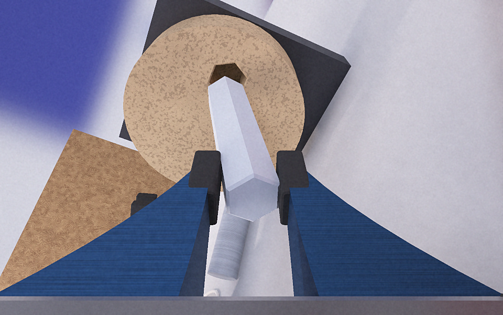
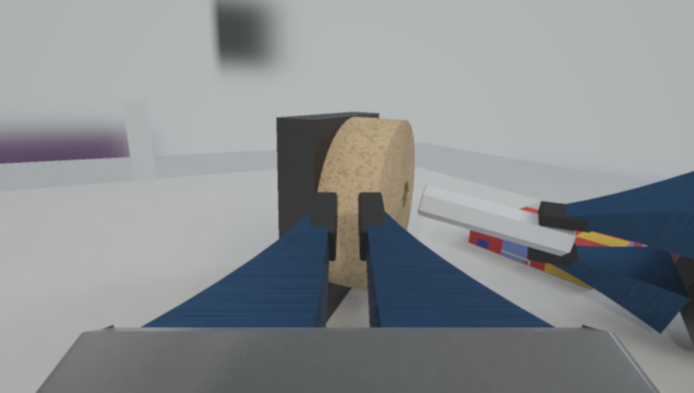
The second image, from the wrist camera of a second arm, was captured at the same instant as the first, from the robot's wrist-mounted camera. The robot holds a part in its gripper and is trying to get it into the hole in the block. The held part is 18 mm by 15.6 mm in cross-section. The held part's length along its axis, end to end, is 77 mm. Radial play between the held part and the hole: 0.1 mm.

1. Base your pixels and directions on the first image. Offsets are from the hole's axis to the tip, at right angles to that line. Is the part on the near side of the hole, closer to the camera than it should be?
No
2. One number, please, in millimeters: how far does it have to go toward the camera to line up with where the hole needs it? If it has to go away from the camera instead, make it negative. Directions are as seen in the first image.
+3.0 mm
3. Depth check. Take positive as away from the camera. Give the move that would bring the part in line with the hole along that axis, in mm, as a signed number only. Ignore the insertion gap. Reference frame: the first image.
-3.0
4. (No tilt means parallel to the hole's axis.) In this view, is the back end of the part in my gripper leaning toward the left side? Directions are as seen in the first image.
No
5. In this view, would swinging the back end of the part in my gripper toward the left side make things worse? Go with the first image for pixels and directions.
No
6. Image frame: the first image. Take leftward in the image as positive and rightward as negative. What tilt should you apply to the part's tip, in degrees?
-9°
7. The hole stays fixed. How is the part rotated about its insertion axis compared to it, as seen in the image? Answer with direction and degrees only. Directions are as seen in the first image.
counterclockwise 23 degrees
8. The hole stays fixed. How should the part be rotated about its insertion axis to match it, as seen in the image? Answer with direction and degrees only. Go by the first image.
clockwise 23 degrees
